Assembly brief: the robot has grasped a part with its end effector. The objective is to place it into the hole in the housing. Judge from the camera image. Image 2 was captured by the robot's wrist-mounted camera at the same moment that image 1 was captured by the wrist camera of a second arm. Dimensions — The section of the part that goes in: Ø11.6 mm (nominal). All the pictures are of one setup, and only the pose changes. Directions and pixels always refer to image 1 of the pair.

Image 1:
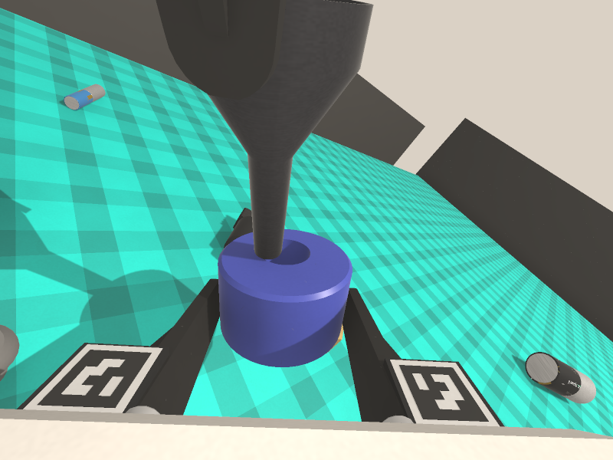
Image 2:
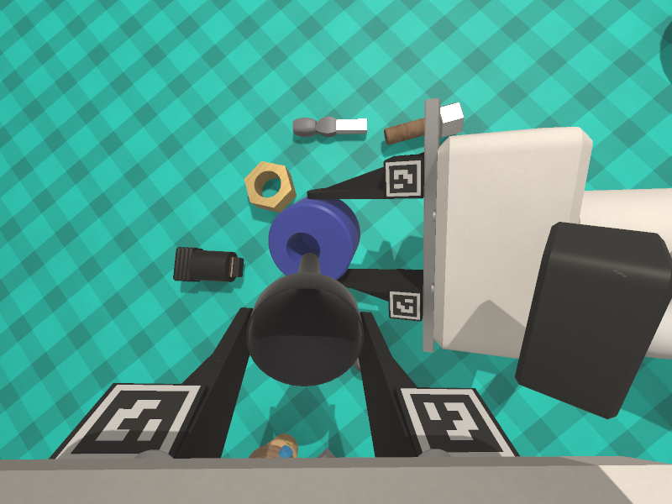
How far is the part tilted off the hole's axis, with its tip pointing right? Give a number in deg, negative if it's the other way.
0

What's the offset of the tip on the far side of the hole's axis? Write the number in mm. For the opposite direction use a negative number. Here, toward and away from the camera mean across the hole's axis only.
-3

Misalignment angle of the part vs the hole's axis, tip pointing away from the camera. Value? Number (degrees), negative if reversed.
16
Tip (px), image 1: (268, 249)
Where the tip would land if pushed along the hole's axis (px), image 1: (267, 255)

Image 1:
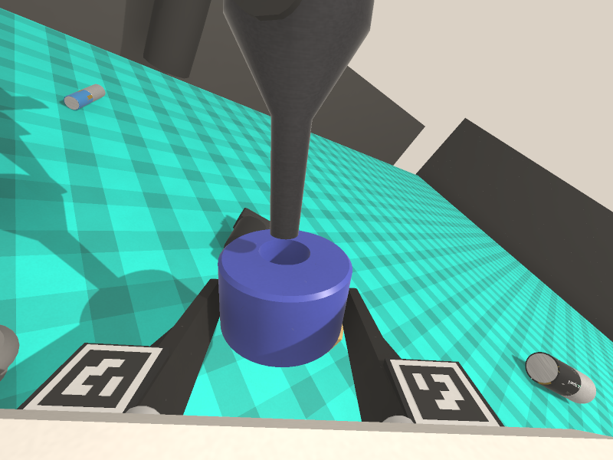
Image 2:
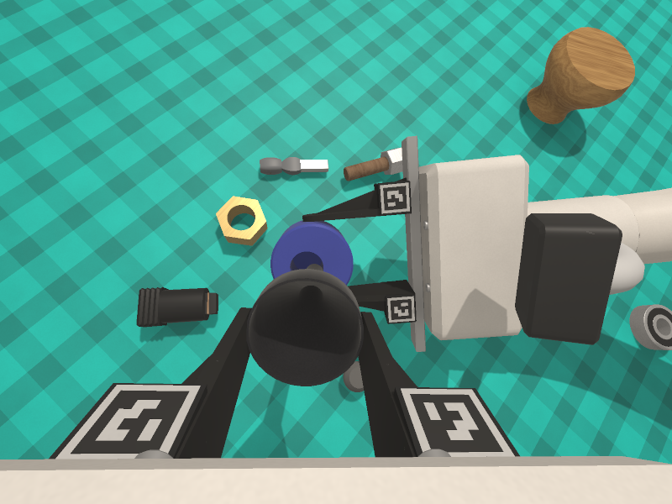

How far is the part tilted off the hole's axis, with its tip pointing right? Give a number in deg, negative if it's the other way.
0

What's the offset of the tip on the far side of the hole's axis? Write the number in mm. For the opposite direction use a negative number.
-4

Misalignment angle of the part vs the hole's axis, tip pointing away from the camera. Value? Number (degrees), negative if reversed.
-3
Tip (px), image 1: (284, 233)
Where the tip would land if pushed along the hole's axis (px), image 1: (282, 256)

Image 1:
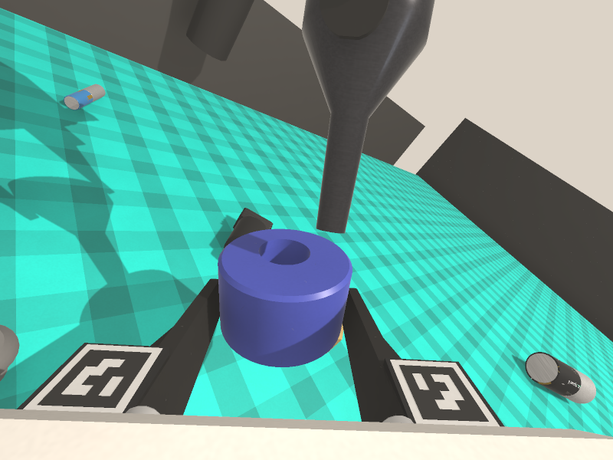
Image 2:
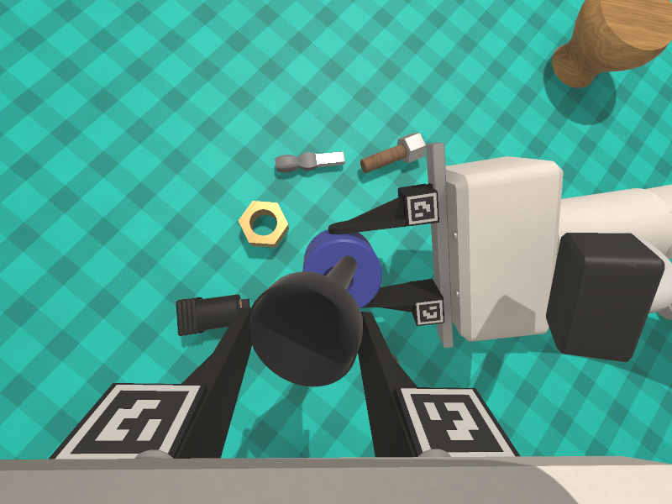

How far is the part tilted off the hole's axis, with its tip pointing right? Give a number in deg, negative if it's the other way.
-3

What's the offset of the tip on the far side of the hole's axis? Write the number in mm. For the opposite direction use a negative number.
-6

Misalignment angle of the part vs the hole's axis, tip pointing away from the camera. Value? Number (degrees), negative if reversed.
-18
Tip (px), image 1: (330, 230)
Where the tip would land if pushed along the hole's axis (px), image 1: (325, 264)

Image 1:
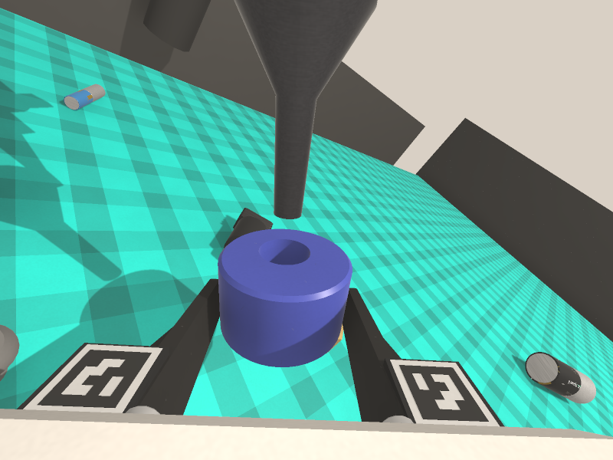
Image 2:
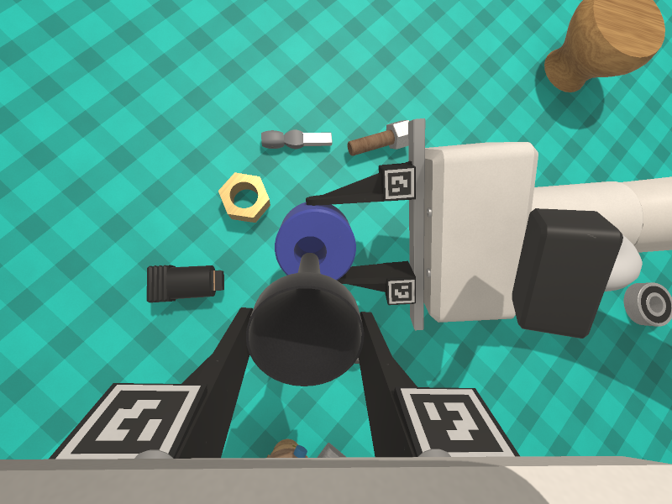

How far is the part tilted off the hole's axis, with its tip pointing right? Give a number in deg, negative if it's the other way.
0

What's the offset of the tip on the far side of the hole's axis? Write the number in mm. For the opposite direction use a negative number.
0

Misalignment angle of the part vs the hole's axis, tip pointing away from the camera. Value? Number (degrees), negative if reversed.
0
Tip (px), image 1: (287, 213)
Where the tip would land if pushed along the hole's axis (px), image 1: (284, 251)

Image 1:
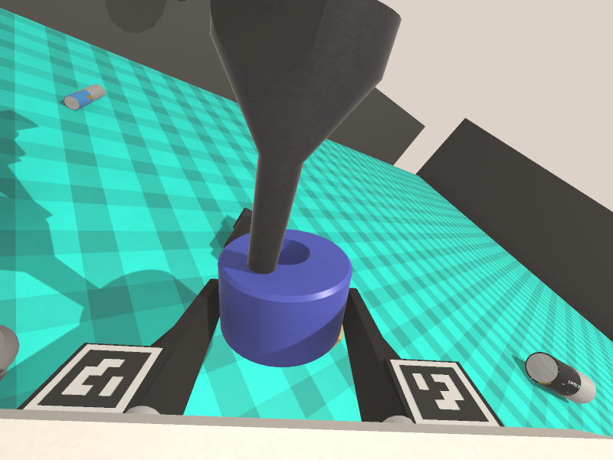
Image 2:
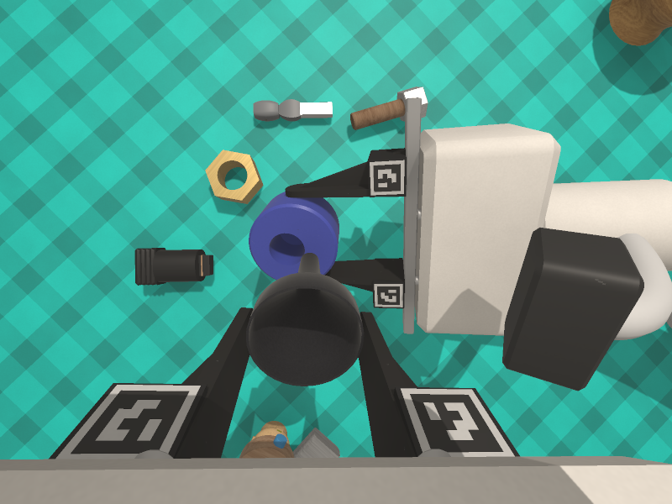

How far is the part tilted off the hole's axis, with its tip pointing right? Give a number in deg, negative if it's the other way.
-7

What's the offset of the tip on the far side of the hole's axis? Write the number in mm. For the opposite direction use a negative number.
-11

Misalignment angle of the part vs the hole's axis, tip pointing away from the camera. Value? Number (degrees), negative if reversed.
7
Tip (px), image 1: (262, 264)
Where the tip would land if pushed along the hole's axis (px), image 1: (261, 266)

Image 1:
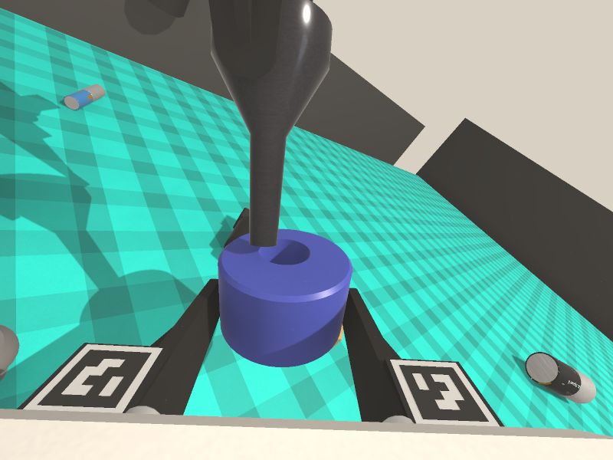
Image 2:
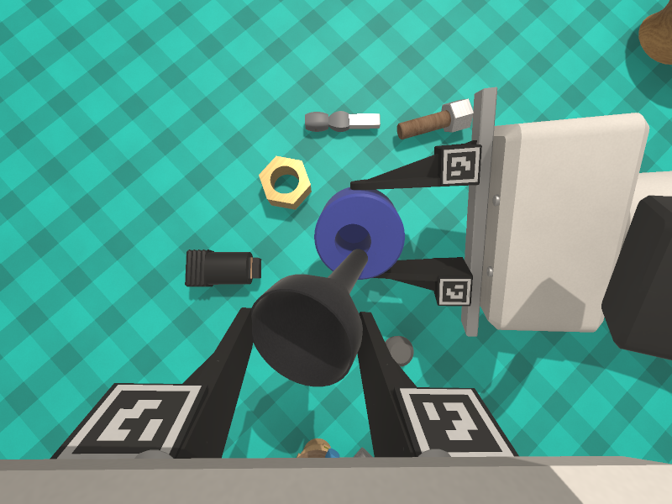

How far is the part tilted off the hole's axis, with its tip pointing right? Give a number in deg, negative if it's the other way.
0

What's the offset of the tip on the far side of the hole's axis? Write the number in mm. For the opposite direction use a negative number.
-2

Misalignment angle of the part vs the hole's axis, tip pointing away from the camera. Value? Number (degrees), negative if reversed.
-17
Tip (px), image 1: (263, 243)
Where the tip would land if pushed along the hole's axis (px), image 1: (262, 253)
